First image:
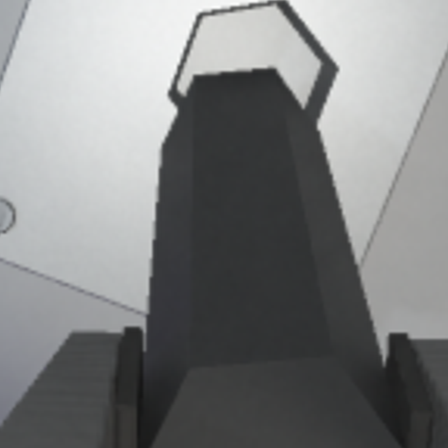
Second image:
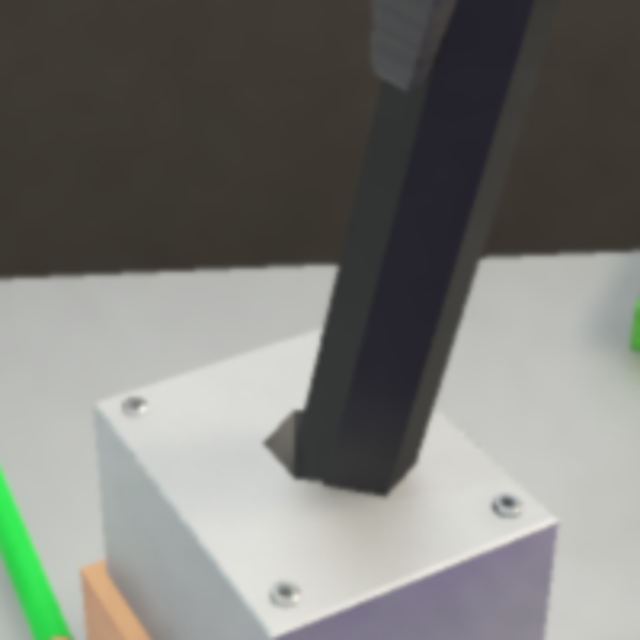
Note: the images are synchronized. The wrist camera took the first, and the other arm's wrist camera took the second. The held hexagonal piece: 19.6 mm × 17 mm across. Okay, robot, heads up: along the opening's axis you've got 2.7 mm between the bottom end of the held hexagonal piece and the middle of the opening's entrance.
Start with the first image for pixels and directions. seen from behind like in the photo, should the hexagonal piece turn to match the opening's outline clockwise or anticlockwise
anticlockwise

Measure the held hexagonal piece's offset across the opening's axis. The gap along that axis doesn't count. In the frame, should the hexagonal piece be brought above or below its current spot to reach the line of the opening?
Above

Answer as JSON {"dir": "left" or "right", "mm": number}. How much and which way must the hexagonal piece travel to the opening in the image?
{"dir": "right", "mm": 1.5}

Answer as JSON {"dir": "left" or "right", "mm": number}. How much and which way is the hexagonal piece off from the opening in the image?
{"dir": "left", "mm": 1.5}

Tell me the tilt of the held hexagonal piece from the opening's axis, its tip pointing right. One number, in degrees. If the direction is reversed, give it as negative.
-1

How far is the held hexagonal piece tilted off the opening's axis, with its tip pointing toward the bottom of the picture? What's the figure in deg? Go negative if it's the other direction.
-11

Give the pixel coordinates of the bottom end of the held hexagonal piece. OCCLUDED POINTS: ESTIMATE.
(240, 139)

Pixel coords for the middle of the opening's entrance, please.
(252, 82)

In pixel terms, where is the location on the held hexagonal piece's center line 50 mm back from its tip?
(253, 276)

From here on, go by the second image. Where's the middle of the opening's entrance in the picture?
(327, 443)

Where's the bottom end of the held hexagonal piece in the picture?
(356, 452)

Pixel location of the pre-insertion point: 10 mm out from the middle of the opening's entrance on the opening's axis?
(328, 395)

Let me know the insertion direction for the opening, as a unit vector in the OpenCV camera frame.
[0.05, 0.87, 0.49]

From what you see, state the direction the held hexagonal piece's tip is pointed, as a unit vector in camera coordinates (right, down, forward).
[-0.10, 0.80, 0.59]

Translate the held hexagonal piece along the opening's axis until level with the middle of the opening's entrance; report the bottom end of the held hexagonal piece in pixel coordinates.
(355, 465)

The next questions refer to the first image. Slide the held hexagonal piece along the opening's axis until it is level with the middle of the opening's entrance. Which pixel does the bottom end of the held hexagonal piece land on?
(240, 138)
